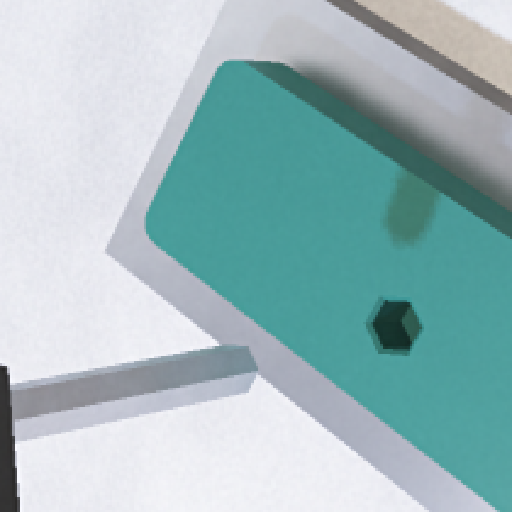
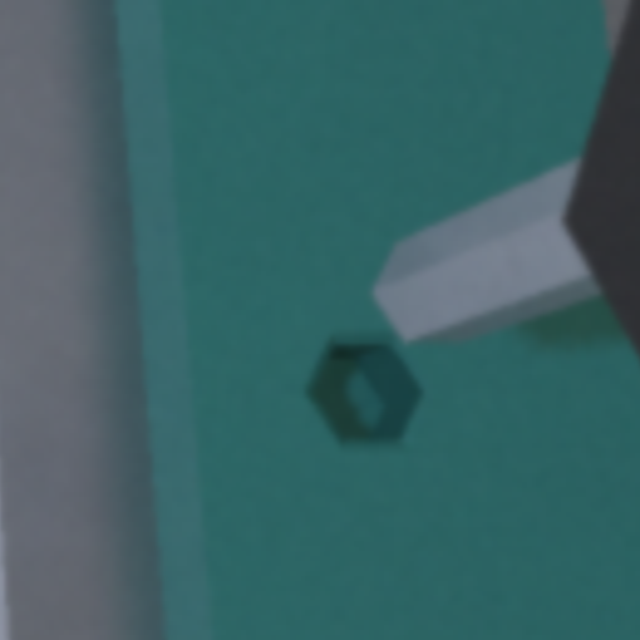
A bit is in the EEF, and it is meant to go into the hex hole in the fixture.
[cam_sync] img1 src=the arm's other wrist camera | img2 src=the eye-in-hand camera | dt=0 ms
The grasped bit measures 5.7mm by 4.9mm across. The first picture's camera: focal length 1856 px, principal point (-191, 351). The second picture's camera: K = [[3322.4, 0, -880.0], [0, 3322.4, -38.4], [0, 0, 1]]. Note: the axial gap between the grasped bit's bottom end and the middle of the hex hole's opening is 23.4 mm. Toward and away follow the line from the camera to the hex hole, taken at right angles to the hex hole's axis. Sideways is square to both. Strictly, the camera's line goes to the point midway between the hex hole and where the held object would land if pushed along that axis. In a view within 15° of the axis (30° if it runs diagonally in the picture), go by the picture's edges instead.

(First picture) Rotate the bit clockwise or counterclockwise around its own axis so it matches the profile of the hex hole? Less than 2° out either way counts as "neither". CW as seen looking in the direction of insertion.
neither

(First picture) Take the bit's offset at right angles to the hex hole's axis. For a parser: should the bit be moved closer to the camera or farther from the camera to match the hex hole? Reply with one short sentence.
It should be moved closer to the camera.

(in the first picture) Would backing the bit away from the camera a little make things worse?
Yes

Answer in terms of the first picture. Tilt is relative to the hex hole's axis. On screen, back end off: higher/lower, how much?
Lower, 3°

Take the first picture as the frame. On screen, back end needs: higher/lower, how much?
Higher, 3°
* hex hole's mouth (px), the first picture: (394, 325)
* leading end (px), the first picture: (238, 368)
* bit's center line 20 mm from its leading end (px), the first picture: (118, 392)
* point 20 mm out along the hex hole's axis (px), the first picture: (291, 335)
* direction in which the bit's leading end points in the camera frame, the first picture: [0.75, -0.11, 0.66]
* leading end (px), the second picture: (427, 292)
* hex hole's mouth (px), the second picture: (370, 391)
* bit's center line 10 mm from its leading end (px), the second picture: (497, 264)
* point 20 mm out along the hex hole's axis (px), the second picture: (510, 339)
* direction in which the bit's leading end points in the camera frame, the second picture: [0.06, 0.23, 0.97]
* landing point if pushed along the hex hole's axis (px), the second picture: (275, 358)
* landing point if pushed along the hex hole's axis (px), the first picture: (360, 354)

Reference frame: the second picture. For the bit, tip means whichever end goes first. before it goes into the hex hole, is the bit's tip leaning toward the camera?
no

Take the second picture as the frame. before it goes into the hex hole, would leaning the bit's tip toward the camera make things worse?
no
